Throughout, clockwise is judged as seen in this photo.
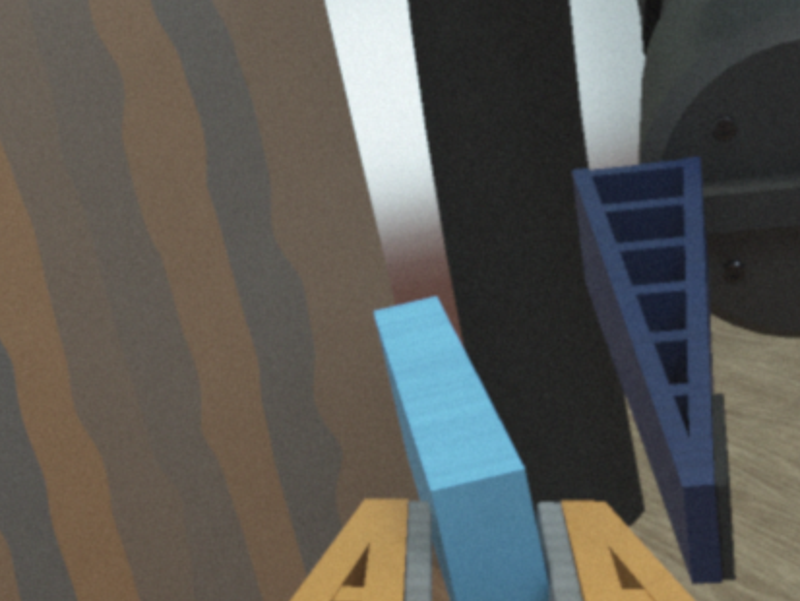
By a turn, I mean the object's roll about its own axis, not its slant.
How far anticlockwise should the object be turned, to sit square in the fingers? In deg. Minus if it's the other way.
-12.8
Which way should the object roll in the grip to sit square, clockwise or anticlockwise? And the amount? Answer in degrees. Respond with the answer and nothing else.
clockwise, 12.8°
